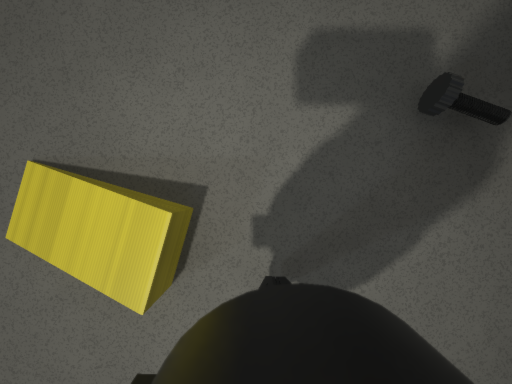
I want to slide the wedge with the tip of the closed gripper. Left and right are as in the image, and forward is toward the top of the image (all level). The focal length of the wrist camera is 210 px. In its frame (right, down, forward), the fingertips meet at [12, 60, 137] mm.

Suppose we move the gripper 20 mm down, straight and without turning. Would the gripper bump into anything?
Yes.

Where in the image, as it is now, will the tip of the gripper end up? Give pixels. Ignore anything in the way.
[273, 272]

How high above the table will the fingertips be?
-13 mm

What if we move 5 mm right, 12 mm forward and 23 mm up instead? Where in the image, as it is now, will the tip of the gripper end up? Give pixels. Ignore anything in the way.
[287, 281]
